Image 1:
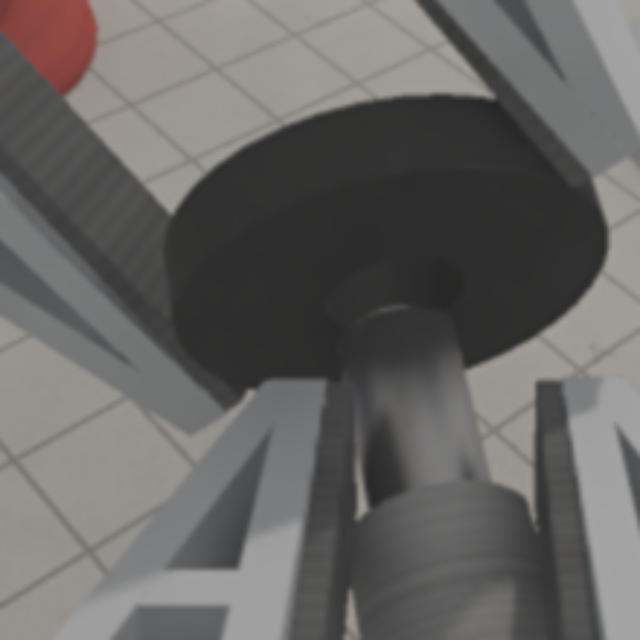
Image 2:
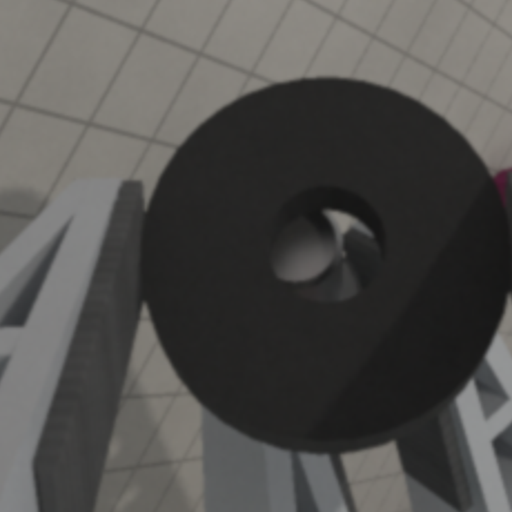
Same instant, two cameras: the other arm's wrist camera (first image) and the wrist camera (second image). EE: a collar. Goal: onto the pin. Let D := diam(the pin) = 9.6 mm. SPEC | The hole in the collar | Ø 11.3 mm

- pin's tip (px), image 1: [394, 332]
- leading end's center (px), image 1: [396, 295]
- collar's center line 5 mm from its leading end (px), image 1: [384, 241]
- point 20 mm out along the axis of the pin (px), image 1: [353, 140]
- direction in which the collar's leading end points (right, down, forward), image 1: [0.21, 0.80, -0.57]
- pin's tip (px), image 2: [295, 241]
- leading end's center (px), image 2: [325, 265]
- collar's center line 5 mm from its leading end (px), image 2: [326, 247]
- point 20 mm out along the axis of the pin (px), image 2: [289, 153]
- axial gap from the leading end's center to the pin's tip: 1.0 mm
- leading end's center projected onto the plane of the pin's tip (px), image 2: [326, 268]
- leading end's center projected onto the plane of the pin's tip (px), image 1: [398, 305]
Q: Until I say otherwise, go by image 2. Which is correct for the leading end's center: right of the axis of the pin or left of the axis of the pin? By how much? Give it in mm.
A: right, 2.9 mm
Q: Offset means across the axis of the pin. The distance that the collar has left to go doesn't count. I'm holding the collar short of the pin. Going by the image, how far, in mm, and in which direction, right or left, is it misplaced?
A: 2.9 mm, right
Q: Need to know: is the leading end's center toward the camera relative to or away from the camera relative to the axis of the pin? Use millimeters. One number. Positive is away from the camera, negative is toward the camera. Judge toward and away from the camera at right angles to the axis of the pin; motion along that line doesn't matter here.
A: -3.1
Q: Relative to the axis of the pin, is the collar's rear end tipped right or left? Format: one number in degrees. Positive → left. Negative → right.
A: -1
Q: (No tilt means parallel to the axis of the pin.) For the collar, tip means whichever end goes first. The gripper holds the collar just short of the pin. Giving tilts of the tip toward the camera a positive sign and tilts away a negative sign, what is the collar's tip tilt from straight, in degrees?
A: -2°
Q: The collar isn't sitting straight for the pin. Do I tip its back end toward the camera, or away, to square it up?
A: Away
